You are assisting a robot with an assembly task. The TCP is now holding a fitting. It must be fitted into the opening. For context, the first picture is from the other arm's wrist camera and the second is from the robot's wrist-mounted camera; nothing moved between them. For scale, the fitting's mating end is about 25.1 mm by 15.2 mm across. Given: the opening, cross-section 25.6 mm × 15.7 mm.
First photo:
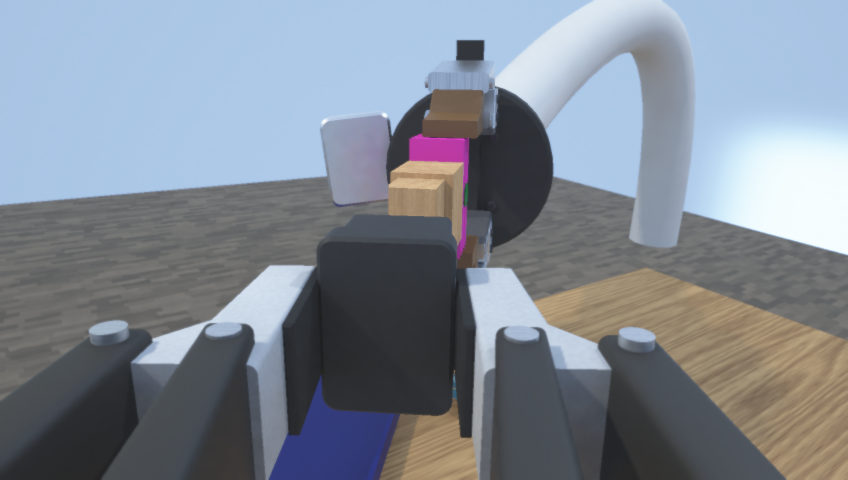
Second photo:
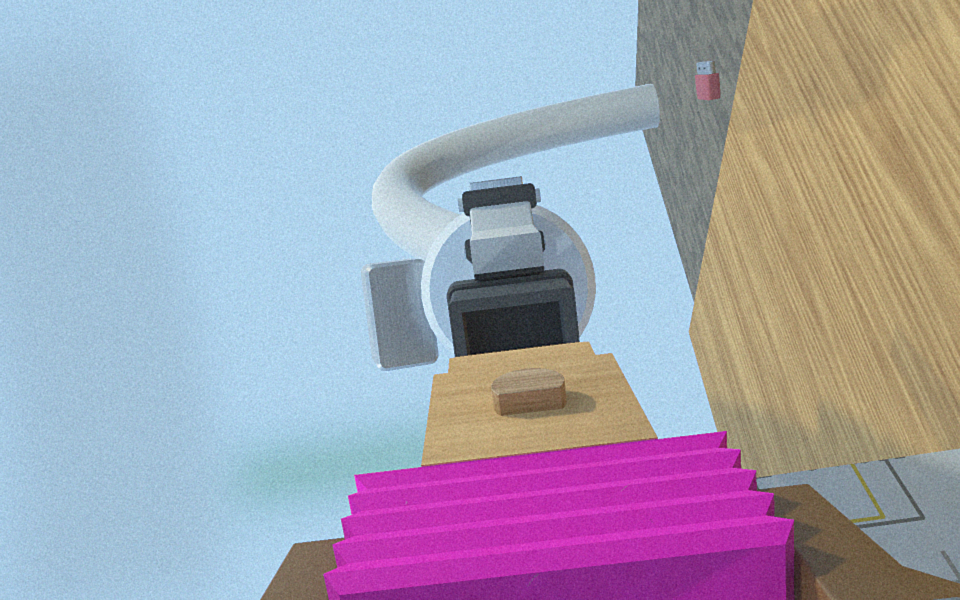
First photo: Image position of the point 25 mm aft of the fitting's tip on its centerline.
[426, 210]
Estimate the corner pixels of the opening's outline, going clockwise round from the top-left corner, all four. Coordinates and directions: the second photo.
[461, 312], [563, 300], [569, 360], [469, 372]
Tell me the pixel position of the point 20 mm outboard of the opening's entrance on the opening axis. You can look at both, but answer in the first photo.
[410, 258]
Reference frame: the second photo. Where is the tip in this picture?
[523, 386]
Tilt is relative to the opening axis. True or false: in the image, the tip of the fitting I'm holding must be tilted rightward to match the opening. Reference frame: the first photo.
True
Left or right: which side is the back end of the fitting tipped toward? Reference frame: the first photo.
Right
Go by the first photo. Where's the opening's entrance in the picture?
[401, 285]
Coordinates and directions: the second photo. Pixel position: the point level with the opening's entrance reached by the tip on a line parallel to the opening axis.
[513, 326]
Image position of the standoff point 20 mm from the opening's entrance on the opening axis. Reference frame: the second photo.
[519, 357]
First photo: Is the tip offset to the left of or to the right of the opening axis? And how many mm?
2.6 mm left
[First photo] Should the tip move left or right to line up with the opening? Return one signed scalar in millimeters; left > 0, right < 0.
-2.6
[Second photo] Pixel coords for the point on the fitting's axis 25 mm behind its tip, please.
[534, 452]
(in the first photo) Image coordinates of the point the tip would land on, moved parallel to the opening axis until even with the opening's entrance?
[389, 283]
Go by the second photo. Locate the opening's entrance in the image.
[515, 336]
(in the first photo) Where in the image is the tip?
[412, 227]
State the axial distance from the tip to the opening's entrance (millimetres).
50.2
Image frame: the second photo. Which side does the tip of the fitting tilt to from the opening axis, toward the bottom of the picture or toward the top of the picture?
up
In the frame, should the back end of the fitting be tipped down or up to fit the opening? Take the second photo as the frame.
up
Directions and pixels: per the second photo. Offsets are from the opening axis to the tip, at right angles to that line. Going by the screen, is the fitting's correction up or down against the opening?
The correction is down on the screen.
